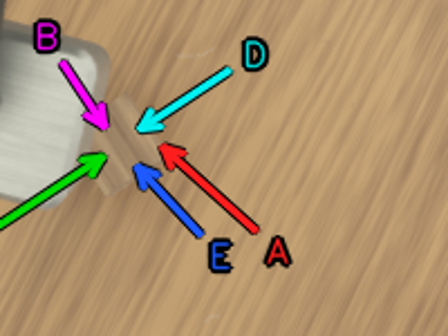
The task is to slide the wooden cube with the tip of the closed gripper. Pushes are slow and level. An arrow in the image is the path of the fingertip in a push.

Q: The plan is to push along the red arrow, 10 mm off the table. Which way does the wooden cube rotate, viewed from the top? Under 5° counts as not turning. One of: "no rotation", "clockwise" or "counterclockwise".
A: counterclockwise
